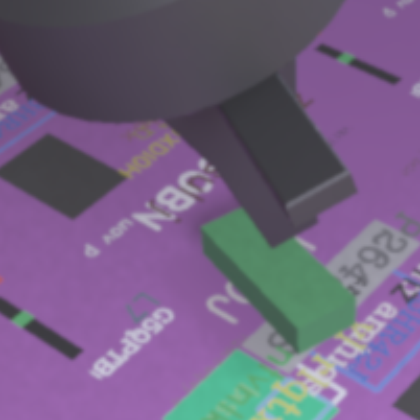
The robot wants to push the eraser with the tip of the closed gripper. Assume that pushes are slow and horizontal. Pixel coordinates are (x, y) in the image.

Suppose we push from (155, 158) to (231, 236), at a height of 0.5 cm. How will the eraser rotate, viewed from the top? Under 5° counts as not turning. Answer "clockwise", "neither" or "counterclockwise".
neither
